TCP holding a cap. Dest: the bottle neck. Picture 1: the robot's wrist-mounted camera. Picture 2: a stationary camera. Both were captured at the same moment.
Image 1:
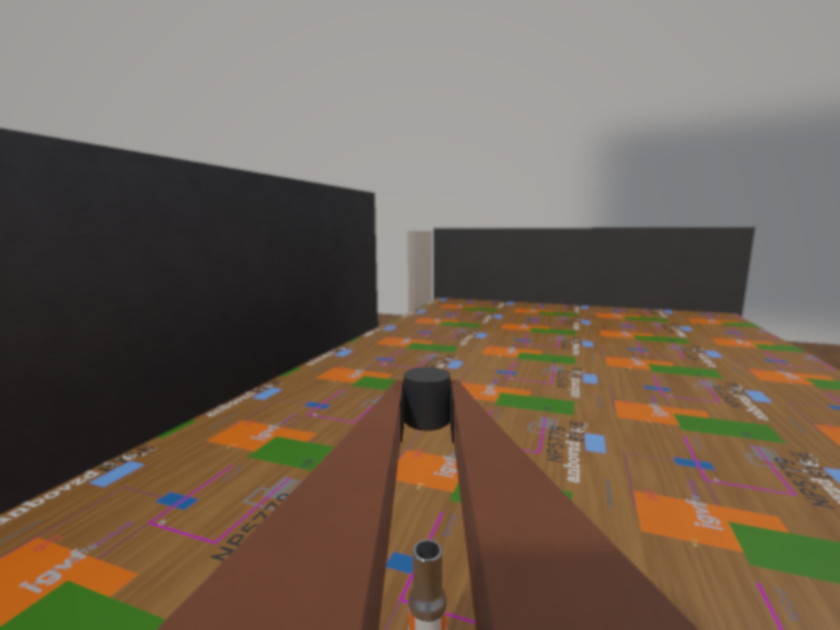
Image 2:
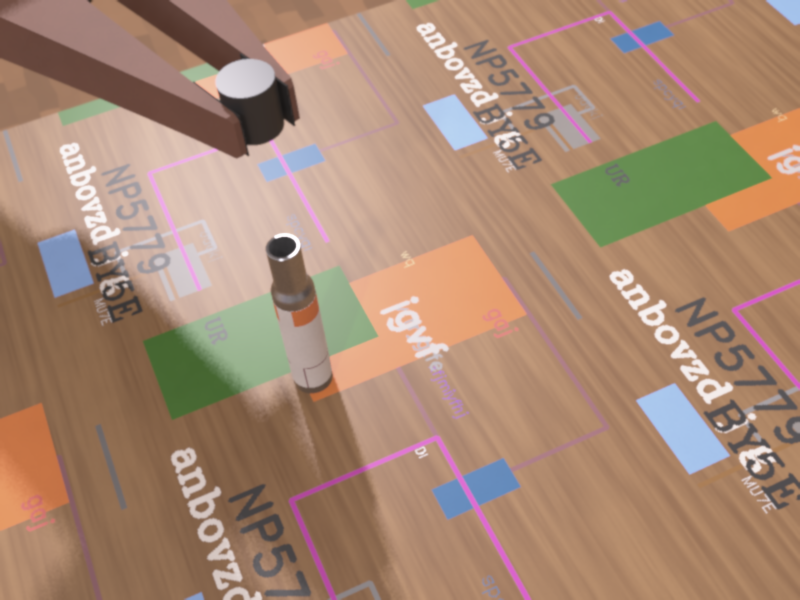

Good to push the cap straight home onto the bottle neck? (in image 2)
Yes. It's lined up and straight, so guide it straight on.
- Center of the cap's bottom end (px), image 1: [427, 421]
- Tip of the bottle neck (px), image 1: [427, 549]
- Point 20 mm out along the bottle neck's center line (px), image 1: [427, 502]
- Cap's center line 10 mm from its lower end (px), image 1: [427, 394]
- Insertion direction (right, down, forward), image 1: [0.00, 0.98, 0.20]
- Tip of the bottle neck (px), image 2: [282, 246]
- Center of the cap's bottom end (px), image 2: [256, 126]
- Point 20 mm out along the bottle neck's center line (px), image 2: [272, 203]
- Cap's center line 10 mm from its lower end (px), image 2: [250, 99]
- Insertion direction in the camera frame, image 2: [0.07, 0.62, 0.78]
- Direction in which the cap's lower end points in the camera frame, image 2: [0.07, 0.62, 0.78]
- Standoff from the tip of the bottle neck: 51.7 mm
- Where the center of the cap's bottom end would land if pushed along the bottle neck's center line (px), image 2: [284, 247]
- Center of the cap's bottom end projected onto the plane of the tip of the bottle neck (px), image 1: [427, 548]
